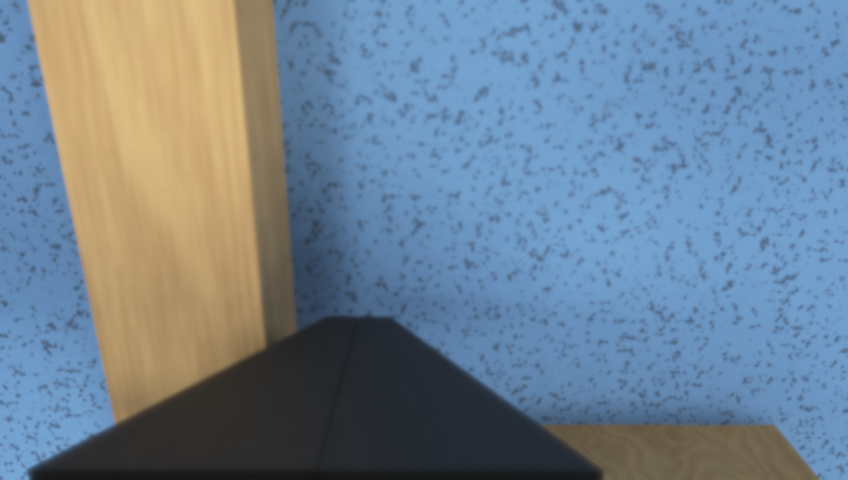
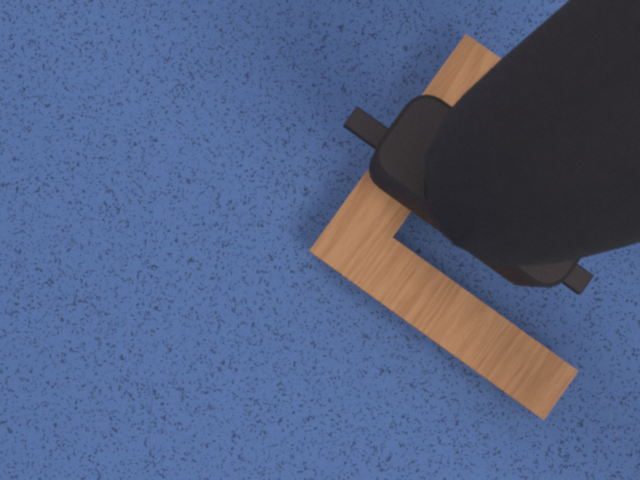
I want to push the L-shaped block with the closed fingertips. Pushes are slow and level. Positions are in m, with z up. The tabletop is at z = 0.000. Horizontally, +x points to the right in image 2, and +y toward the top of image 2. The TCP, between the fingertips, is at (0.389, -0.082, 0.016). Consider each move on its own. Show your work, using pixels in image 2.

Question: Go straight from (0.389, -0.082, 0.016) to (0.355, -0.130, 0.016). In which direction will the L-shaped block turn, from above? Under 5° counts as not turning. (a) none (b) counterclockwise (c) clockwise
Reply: Center of mass: (434, 237)
Path: (450, 209) to (376, 311)
Looking along the push, its line passes 0.002 m right of the center of mass.
That leaves almost no lever to turn it.
Answer: a

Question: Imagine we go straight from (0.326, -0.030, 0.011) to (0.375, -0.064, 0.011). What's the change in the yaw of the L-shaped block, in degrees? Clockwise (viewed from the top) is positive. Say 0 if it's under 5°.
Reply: Center of mass: (434, 237)
Path: (314, 98) to (419, 171)
Looking along the push, its line passes 0.022 m left of the center of mass.
Pushing on the left turns it clockwise.
Answer: 6

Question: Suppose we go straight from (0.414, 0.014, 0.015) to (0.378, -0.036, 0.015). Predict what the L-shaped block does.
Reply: Center of mass: (434, 237)
Path: (501, 5) to (425, 110)
Looking along the push, its line passes 0.038 m right of the center of mass.
Pushing on the right turns it counterclockwise.
Answer: It slides, and turns counterclockwise by about 10° (seen from above).
